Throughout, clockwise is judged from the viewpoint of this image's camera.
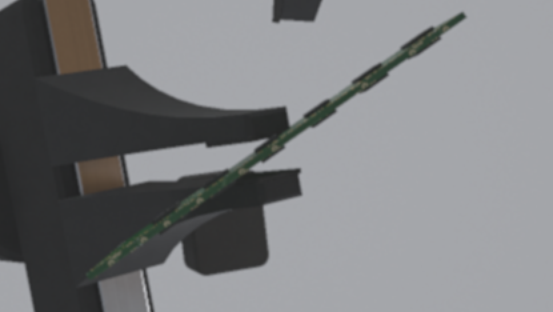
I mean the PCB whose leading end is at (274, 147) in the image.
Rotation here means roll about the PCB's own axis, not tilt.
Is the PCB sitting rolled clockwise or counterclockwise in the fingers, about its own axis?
Counterclockwise
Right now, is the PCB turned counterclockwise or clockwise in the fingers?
Counterclockwise
